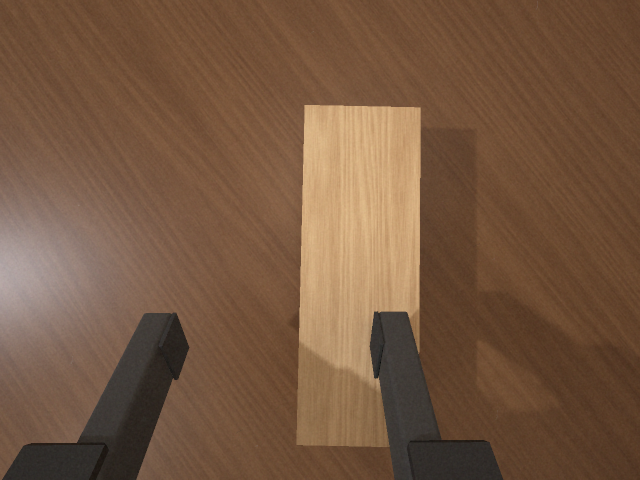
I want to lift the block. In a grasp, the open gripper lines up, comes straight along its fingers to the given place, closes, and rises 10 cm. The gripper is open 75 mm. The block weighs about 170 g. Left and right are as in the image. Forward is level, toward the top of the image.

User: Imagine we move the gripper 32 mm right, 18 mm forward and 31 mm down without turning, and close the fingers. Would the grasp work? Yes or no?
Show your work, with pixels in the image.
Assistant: Open fingertips: (275, 280) and (428, 279)
Their height above the table: 21 mm
Way in: clear.
The fingers overlap it by 29 mm from their tips.
Width at the pads: 53 mm
Once gripped, the pads press on it head-on.
Weight: about 170 g
Center of mass: (355, 270)
The pads can hold that.
Answer: Yes

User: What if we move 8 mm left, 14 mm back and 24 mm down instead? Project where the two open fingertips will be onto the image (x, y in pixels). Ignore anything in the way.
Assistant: (185, 349) and (346, 348)

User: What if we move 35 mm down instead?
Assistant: (210, 315) and (361, 314)
